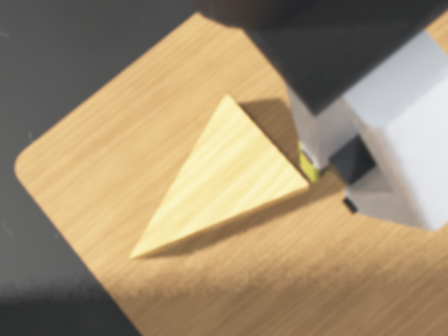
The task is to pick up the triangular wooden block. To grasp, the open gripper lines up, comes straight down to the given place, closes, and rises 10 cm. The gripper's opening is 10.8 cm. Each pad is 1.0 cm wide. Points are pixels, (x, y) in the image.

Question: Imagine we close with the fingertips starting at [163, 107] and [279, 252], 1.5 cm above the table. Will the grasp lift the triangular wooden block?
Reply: Yes.
